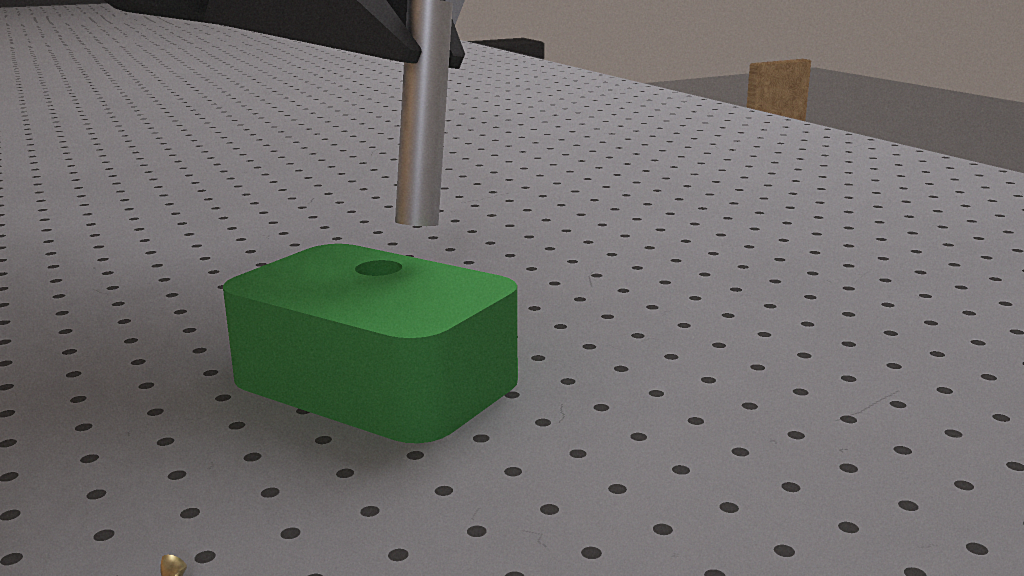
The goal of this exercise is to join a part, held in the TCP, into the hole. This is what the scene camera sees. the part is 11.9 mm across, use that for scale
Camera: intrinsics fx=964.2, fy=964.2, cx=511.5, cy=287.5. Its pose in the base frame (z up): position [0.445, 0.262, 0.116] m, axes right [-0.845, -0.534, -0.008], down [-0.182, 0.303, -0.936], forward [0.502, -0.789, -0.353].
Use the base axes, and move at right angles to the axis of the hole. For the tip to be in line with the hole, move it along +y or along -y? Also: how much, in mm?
+y, 8.3 mm
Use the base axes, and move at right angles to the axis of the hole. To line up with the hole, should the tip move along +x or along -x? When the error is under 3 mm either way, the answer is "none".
+x
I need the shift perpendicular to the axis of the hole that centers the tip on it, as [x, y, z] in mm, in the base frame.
[7.5, 8.3, 0.0]
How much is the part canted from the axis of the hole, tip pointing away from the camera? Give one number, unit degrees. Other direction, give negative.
-9.6
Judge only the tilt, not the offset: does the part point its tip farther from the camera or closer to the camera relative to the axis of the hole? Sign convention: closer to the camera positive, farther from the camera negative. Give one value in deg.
9.6
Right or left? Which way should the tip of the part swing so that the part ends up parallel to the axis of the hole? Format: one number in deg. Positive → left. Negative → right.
-6.2
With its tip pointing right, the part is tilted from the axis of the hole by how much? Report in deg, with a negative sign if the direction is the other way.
-6.2
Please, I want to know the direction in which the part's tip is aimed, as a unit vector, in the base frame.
[-0.02, 0.20, -0.98]
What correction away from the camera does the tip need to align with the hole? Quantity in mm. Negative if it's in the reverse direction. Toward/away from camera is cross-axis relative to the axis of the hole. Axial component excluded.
-1.6
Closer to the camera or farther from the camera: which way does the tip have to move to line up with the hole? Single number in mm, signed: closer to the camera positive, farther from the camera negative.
1.6
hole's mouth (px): (378, 267)
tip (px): (416, 223)
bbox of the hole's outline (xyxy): [355, 260, 402, 275]
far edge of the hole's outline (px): (378, 260)
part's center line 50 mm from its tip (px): (428, 35)
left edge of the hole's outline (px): (355, 268)
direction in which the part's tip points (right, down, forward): [-0.08, 0.98, 0.18]
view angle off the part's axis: 83.1°
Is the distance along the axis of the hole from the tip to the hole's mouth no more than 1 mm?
no
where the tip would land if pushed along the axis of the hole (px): (418, 263)
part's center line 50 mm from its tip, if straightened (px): (408, 35)
